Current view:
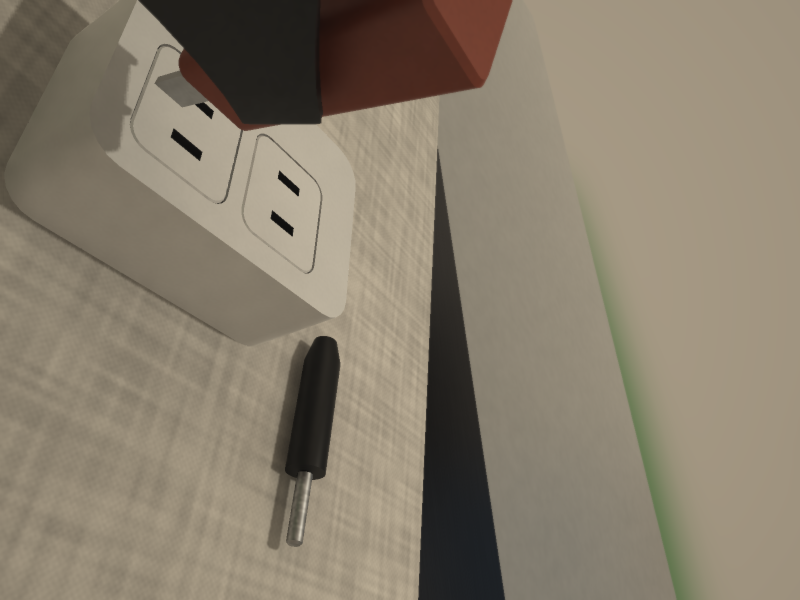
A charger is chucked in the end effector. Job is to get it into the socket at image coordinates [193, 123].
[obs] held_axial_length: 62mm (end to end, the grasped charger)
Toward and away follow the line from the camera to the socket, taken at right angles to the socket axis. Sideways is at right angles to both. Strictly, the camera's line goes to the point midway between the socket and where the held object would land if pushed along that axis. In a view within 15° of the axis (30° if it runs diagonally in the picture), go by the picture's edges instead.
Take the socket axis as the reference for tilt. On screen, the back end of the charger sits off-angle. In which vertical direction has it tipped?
Down
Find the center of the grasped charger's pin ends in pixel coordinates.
(183, 65)
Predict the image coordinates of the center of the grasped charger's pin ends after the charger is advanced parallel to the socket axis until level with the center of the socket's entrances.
(142, 93)
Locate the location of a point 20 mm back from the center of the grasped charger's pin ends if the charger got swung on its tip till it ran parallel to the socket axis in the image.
(263, 10)
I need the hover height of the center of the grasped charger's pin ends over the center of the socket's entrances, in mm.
12
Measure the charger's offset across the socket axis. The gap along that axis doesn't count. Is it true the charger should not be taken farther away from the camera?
No
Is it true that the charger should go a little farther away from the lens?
Yes
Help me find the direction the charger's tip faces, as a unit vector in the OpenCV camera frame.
[-0.80, -0.04, 0.60]
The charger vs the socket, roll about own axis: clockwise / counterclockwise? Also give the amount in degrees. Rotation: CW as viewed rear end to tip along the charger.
2° counterclockwise
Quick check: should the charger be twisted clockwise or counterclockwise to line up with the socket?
clockwise
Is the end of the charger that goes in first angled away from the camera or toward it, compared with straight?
away
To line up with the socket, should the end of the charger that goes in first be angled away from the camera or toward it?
toward
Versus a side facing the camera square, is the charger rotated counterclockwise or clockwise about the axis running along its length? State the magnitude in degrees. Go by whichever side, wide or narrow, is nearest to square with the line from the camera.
34° counterclockwise
